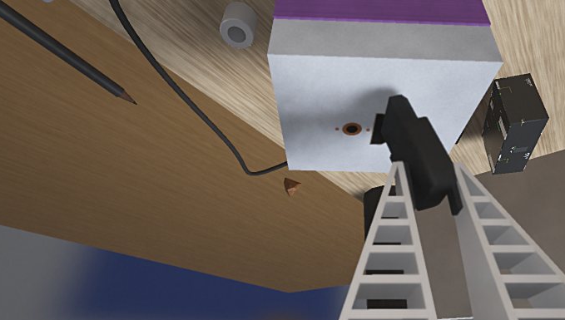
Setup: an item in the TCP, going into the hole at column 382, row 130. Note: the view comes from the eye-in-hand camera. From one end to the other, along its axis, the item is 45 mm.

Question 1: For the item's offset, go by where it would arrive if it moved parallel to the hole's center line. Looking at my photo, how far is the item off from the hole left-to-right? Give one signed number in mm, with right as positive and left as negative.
+6.0 mm

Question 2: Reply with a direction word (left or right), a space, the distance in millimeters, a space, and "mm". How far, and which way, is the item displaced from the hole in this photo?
right 6.0 mm

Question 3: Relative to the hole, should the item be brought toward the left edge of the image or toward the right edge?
It should be brought toward the left edge.

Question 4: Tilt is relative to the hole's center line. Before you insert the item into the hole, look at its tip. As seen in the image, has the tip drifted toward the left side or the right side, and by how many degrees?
The left side, 17 degrees

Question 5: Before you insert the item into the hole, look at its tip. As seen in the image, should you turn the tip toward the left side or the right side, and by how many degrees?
The right side, 17 degrees

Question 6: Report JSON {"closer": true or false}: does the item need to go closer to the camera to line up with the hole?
{"closer": false}

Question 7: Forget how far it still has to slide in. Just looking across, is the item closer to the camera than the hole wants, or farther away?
closer

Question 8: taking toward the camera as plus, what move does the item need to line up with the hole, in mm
-17.5 mm

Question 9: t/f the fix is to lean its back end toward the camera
true
